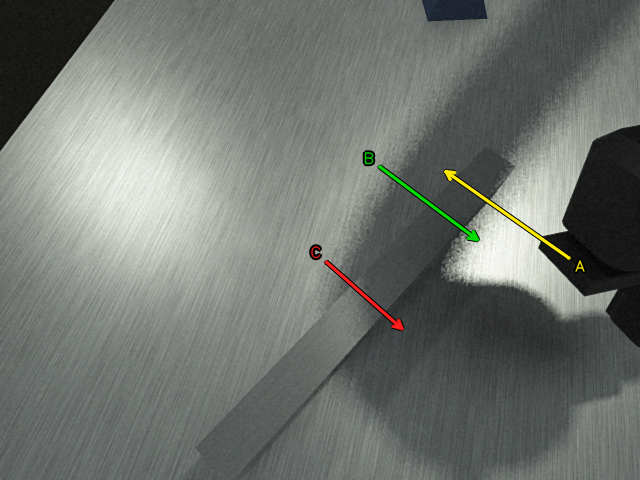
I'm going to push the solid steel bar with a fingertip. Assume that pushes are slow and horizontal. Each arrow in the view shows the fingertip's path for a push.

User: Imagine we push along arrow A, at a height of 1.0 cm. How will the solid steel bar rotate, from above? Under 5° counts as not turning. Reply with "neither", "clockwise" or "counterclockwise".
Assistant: counterclockwise
